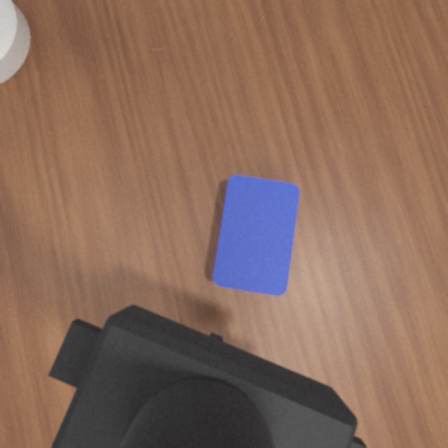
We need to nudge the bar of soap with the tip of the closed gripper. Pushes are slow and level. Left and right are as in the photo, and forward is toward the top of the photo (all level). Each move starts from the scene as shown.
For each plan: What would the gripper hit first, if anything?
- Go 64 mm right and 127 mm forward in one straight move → The bar of soap
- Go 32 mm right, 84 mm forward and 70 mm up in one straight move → Nothing
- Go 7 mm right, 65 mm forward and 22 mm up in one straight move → Nothing
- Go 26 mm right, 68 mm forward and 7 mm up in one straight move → The bar of soap
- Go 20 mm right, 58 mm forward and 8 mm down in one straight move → The bar of soap
